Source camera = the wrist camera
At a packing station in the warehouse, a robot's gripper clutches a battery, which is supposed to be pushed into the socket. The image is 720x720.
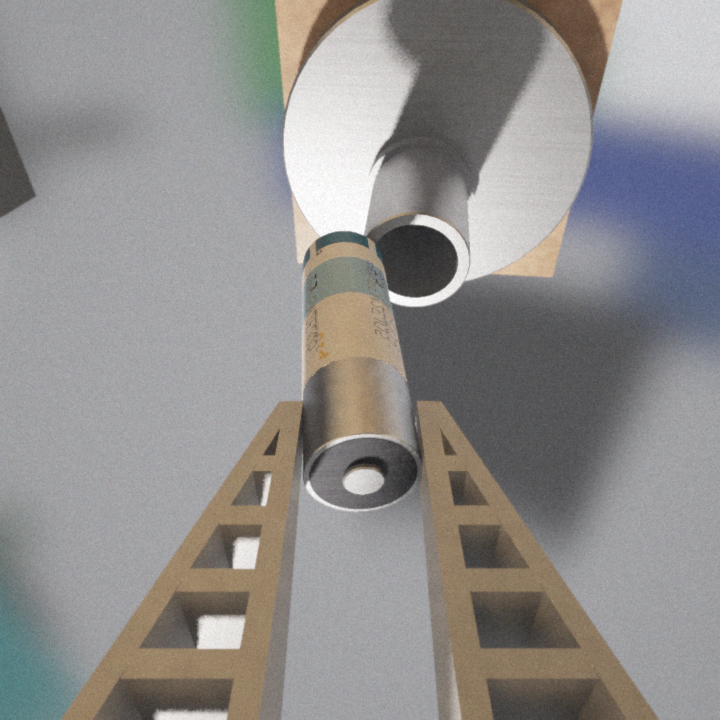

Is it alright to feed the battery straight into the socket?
No. Swing the battery's back end 10 degrees left and 4 degrees away from the camera, pivoting on its tip. Shift the battery 18.4 mm right and 2.9 mm towards the camera. Then slide it straight in.
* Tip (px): (342, 265)
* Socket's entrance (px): (414, 263)
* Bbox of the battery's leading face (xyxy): [302, 229, 382, 299]
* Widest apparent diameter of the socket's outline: 87 px
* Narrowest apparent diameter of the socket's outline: 73 px
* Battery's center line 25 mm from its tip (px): (348, 322)
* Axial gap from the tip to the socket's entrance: 1.9 mm
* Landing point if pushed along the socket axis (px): (343, 261)
